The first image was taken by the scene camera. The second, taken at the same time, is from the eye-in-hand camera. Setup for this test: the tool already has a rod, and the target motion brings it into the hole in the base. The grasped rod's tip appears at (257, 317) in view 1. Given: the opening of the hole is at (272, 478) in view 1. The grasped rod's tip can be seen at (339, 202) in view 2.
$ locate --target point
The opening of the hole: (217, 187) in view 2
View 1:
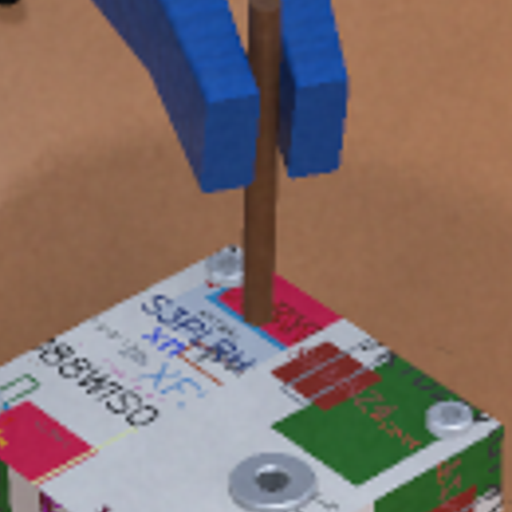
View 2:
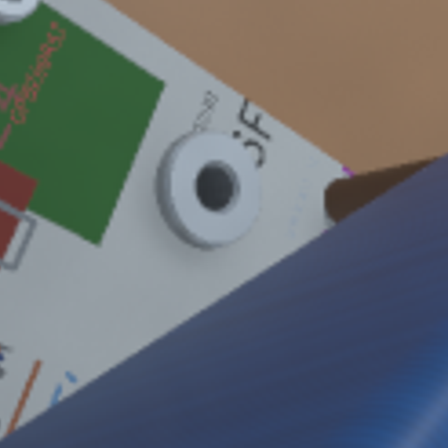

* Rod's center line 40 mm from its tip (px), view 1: (263, 75)
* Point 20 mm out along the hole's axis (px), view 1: (270, 366)
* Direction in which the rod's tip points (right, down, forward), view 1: [-0.03, 0.72, 0.70]
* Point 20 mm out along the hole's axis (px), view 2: (362, 161)
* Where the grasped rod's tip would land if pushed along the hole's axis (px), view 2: (168, 230)
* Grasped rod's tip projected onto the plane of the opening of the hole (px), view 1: (260, 445)
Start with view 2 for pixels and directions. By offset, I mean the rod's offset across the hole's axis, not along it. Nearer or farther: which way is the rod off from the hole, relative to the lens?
Nearer
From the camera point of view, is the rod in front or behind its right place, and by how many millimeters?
In front, 7.0 mm
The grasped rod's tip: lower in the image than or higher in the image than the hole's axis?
Lower
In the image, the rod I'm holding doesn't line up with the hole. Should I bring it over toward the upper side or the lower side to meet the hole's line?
upper
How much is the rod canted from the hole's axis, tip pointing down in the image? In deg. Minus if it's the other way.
2
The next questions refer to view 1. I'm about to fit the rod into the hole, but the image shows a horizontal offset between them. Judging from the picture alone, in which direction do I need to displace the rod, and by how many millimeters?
Right, 1.6 mm.
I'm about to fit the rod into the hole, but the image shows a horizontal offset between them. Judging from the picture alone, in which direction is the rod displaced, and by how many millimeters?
Left, 1.6 mm.
